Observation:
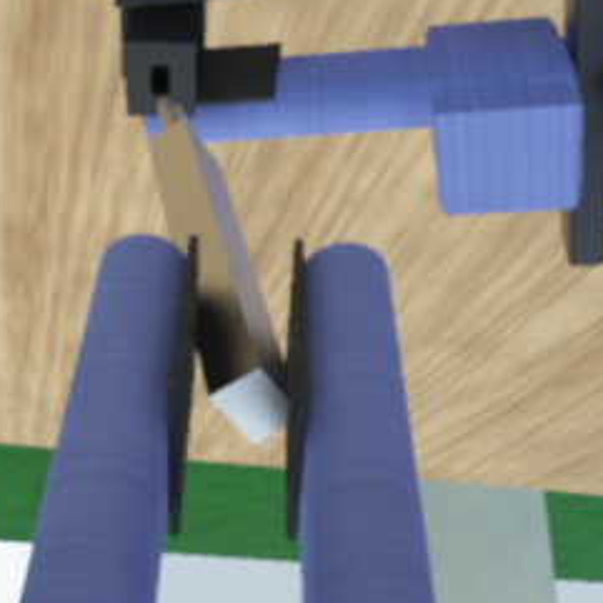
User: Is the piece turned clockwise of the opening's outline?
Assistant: No.

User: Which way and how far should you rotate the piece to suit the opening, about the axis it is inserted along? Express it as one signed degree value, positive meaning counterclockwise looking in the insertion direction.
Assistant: -31°

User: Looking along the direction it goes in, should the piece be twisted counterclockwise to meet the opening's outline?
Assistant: No.

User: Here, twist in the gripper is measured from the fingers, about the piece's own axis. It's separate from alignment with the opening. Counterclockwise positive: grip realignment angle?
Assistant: -31°

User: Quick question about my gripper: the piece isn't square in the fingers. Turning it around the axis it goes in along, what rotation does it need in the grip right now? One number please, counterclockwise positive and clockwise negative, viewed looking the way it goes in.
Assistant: -31°

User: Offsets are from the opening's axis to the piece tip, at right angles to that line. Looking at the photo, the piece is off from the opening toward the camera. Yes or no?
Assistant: Yes

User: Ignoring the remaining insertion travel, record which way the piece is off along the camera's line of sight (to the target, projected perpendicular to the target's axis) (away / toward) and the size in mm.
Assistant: Toward, 1.8 mm

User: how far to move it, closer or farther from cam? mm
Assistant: farther, 1.8 mm

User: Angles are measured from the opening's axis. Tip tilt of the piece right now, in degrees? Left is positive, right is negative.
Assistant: +10°

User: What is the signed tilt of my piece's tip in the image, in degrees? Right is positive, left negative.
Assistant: -10°

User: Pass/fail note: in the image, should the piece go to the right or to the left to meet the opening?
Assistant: To the left

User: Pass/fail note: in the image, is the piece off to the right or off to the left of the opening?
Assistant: Off to the right
